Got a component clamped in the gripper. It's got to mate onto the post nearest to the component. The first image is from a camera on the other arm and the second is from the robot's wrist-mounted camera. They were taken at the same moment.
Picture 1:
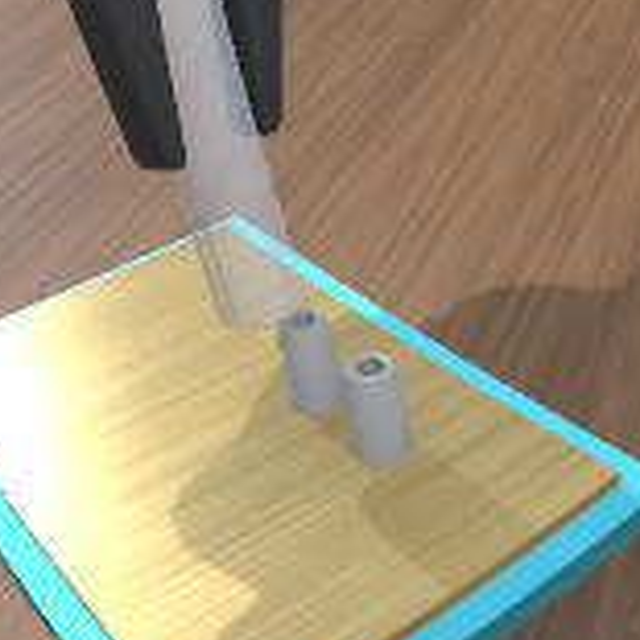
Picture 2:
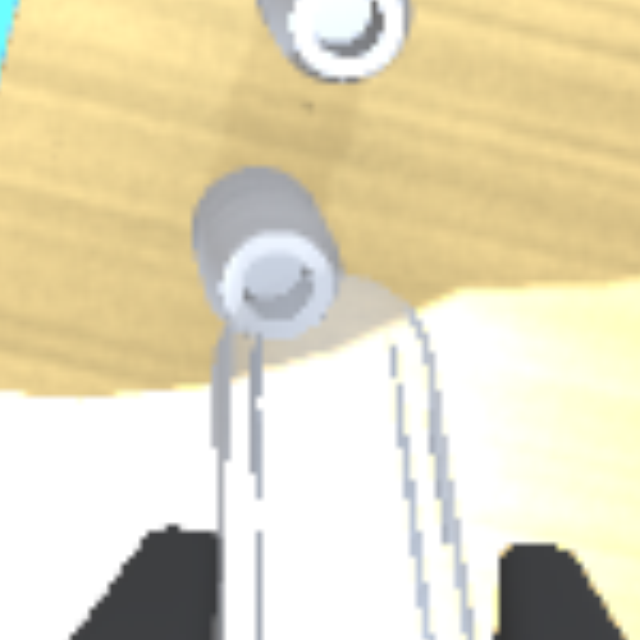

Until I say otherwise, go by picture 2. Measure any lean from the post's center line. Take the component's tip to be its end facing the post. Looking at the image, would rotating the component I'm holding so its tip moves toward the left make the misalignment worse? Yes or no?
No

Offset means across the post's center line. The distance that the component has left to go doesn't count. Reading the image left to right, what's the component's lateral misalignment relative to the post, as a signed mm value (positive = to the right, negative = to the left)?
+0.7 mm

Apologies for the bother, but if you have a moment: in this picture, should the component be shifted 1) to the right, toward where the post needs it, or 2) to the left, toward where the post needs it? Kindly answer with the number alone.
2

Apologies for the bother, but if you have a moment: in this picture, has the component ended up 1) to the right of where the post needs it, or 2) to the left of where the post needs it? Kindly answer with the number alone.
1

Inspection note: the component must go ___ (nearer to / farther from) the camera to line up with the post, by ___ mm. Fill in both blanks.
Nearer to, 4.6 mm

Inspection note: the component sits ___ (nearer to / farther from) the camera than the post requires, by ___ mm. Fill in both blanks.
Farther from, 4.6 mm

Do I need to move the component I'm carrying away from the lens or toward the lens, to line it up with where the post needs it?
I need to move it toward the lens.

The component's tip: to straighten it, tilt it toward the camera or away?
Away, by 10.6°.

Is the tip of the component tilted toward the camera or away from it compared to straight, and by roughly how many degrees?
Toward the camera, 10.6°

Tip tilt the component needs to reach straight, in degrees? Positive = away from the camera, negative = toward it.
+10.6°
